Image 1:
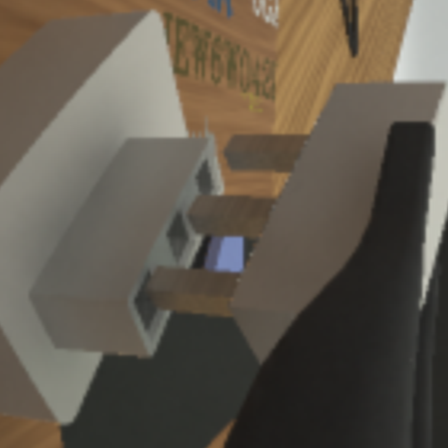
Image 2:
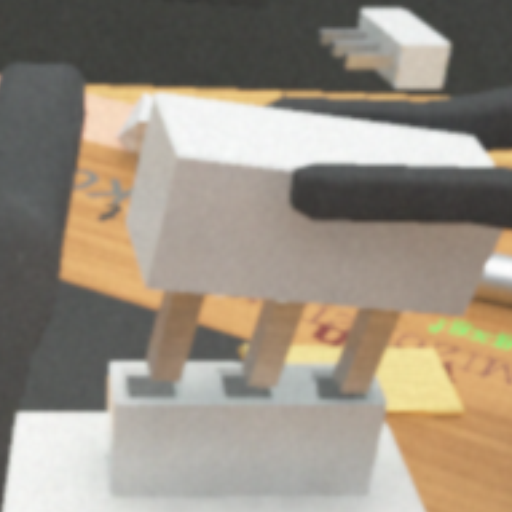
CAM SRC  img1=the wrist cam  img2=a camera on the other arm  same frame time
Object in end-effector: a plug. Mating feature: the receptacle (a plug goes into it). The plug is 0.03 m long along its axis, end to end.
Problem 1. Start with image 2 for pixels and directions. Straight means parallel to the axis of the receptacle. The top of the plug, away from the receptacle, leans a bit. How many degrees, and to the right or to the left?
10° to the right
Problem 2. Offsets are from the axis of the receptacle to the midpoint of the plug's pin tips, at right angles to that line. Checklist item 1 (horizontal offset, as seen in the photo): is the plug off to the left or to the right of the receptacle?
Right
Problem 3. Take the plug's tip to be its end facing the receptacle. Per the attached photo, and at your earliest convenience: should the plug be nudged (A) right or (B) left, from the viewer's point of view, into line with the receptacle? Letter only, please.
B
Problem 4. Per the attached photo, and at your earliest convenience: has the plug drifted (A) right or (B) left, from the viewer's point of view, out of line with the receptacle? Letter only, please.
A
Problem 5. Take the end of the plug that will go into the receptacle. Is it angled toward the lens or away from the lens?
Away from the lens
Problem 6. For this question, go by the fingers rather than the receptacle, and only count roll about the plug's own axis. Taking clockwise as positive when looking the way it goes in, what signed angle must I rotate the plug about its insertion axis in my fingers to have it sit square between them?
7°
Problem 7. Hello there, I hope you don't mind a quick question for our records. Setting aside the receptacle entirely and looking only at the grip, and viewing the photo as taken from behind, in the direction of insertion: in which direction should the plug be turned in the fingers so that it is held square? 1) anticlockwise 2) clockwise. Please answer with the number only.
2
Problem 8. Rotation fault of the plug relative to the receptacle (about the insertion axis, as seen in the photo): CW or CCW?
CCW
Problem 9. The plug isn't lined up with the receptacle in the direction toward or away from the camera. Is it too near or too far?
Too near
